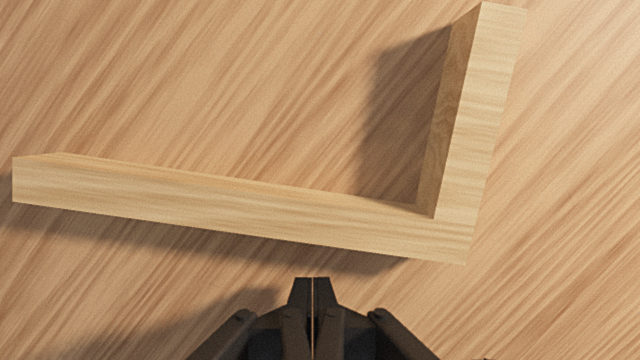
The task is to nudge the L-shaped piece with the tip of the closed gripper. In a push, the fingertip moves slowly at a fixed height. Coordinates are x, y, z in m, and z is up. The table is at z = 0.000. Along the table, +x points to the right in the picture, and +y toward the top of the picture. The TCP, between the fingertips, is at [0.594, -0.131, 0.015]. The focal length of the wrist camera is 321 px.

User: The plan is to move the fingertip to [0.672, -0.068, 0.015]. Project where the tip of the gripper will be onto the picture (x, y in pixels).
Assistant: [512, 148]

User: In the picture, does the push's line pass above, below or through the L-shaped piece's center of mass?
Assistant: Below it

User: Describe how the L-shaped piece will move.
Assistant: It slides, and turns counterclockwise by about 25° (seen from above).

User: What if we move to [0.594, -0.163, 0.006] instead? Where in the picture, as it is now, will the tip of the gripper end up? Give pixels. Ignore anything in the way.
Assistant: [312, 354]

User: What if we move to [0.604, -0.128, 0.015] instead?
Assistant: [336, 294]

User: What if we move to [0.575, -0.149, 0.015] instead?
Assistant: [268, 340]
